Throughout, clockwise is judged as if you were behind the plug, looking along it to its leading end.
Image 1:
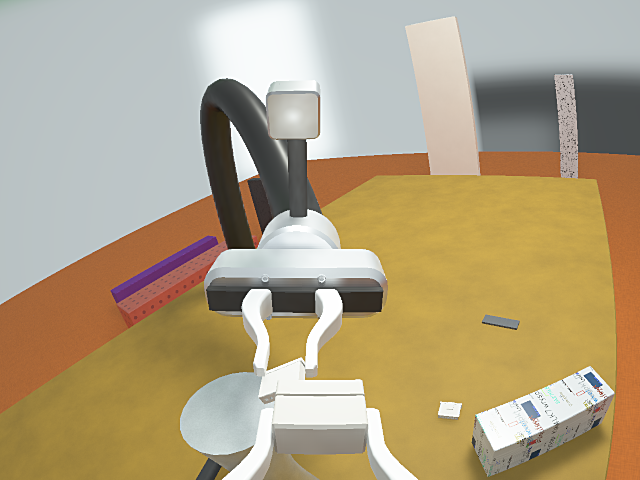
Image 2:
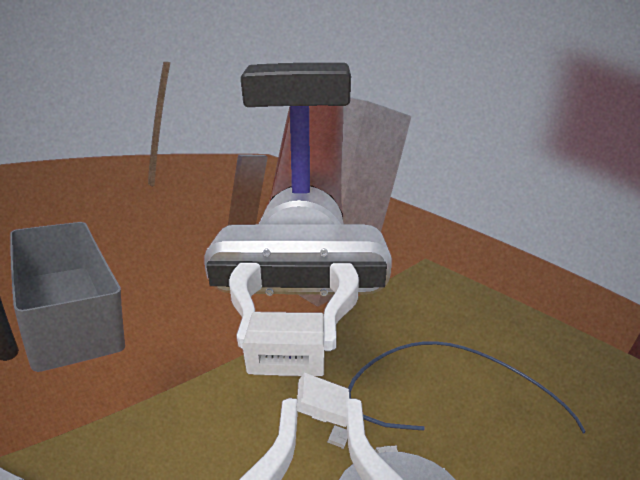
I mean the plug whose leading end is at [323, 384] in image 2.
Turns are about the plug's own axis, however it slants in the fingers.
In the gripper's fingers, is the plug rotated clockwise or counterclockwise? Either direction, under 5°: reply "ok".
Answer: clockwise

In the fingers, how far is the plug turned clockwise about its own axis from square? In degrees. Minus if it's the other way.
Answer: 28.6
